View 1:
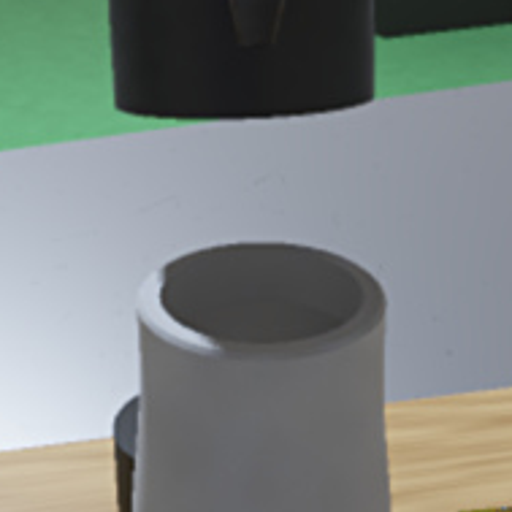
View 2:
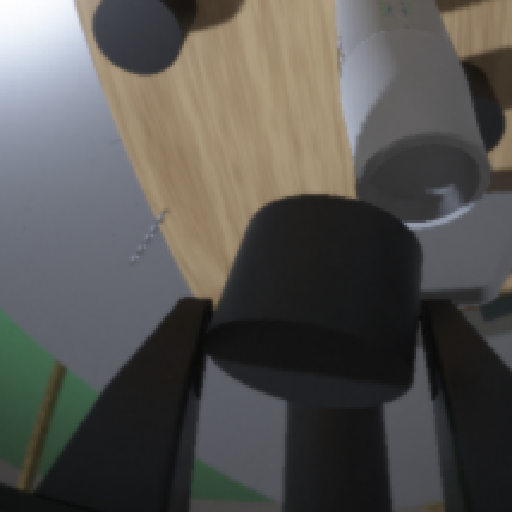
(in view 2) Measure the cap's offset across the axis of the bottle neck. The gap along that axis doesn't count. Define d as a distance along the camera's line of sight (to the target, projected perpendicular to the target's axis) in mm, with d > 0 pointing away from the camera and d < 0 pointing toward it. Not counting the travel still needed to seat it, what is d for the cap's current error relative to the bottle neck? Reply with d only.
-3.6

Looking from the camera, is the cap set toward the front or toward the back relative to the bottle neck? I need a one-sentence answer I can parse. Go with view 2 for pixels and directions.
It is set toward the front.

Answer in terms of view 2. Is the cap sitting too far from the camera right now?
No

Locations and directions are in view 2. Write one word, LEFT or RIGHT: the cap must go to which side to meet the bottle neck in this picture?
RIGHT

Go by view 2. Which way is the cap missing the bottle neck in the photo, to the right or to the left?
It's missing it to the left.

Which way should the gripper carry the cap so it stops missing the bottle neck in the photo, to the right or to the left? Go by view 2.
It should carry it to the right.

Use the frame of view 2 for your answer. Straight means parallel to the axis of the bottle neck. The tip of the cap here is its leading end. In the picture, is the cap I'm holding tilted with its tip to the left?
No

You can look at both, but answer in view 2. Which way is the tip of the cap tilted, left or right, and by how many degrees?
Right, 11 degrees

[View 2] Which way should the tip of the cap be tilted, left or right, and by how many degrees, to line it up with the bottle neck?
Left, 11 degrees
